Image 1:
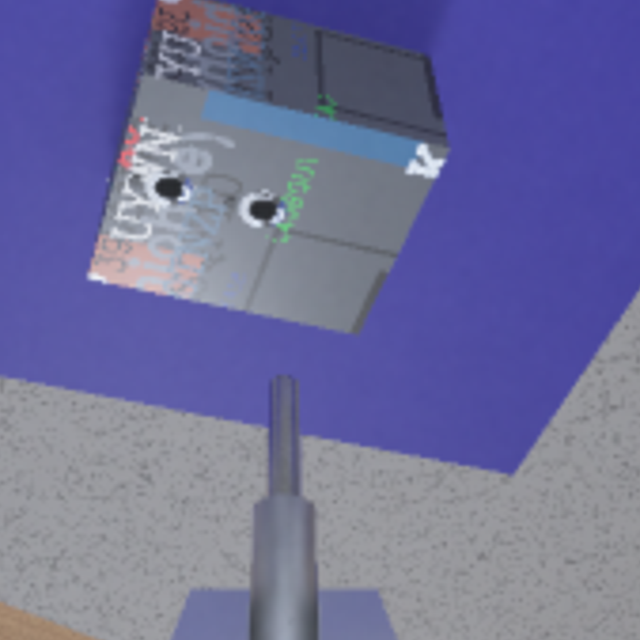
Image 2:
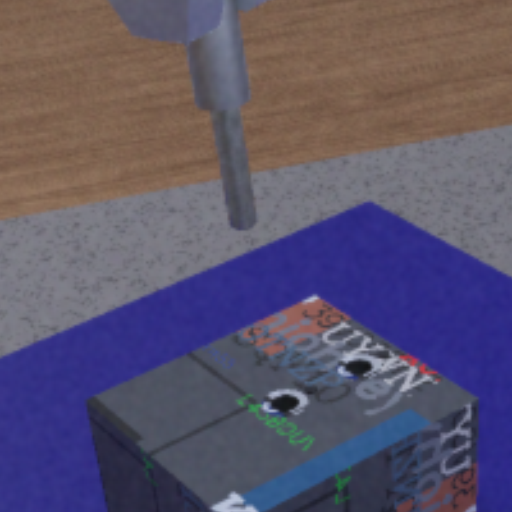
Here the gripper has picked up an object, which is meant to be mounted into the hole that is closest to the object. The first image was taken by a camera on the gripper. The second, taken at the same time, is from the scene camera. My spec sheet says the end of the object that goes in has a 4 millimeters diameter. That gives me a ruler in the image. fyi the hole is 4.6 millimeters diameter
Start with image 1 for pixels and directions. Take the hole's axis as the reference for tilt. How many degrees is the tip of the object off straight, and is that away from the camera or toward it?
4.4°, toward the camera

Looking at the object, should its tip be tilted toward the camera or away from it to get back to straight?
away

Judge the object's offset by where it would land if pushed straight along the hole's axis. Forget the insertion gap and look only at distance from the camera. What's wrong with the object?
Too far from the camera.

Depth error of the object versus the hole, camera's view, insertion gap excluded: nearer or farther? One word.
farther

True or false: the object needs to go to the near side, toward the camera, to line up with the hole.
True

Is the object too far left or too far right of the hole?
right

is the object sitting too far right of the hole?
yes
